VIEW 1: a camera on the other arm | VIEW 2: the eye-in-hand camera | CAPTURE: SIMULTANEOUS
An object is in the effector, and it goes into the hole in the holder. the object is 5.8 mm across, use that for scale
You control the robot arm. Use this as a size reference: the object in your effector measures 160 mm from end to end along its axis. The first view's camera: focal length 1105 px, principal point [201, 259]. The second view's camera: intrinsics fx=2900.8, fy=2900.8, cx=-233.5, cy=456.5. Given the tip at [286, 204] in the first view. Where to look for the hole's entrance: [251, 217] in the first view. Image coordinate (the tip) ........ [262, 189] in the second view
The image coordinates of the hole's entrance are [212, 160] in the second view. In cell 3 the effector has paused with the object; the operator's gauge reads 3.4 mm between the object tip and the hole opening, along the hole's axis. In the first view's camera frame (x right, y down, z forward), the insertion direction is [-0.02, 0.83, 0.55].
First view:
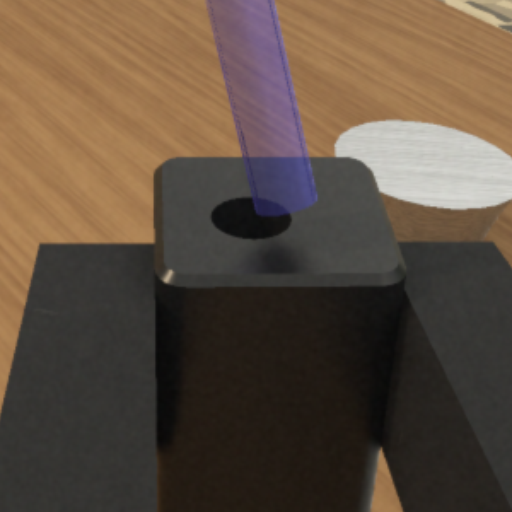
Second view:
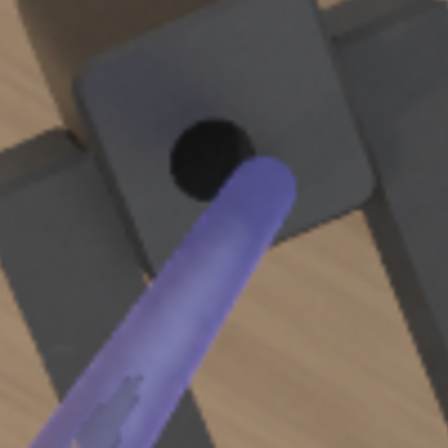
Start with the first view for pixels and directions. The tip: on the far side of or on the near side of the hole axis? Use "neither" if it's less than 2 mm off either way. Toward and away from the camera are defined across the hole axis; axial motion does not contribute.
Near side

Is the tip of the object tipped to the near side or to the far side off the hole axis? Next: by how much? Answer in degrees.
14° to the near side

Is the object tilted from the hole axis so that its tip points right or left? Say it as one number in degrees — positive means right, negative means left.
16

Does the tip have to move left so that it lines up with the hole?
Yes

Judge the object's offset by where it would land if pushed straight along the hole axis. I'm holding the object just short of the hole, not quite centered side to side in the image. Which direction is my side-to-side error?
Rightward.
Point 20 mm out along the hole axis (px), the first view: [261, 20]
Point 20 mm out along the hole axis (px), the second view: [264, 229]
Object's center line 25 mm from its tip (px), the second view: [232, 235]
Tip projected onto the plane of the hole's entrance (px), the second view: [254, 178]
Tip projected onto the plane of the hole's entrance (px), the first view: [284, 235]

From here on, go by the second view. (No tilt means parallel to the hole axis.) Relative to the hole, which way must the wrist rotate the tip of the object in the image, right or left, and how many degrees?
Left, 19 degrees

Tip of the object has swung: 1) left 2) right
2
